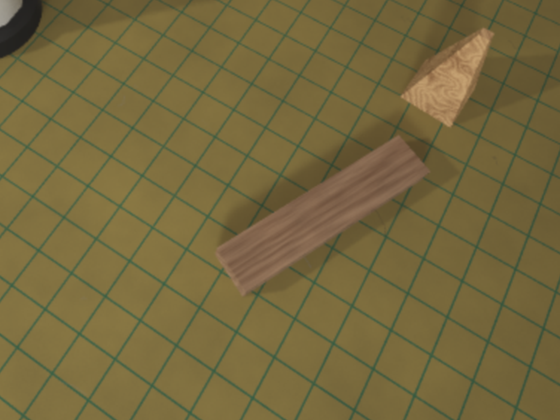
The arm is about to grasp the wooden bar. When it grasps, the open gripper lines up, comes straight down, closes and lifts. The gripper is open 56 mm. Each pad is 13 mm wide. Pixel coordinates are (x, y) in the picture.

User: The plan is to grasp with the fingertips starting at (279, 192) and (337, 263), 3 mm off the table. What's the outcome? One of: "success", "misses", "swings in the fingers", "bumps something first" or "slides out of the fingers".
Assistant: success
